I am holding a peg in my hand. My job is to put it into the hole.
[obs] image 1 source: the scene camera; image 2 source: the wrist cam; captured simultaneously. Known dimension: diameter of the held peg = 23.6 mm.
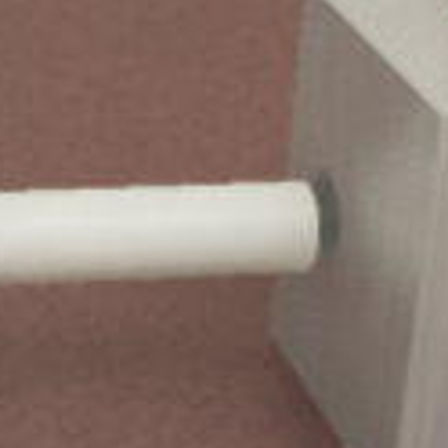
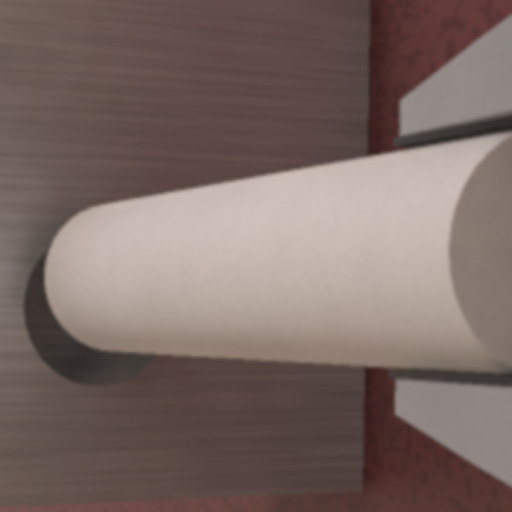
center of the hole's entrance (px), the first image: (323, 218)
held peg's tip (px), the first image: (303, 226)
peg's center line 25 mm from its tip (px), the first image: (214, 230)
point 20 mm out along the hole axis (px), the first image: (253, 221)
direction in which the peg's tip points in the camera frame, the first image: [0.95, -0.03, 0.32]
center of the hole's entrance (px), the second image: (98, 308)
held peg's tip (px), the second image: (114, 278)
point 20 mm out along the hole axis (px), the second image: (144, 307)
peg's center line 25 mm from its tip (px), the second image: (176, 274)
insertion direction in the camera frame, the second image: [-0.42, -0.06, 0.91]
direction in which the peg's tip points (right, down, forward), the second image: [-0.42, -0.06, 0.91]
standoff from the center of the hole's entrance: 7.4 mm
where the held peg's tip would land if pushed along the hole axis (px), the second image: (98, 279)
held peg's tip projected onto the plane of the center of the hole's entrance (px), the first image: (329, 225)
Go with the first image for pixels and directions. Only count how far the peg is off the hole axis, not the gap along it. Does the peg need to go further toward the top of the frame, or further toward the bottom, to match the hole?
Further toward the top
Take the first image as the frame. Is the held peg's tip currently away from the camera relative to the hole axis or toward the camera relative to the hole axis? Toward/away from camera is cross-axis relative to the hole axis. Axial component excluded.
toward
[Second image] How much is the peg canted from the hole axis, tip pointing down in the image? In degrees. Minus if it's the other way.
0
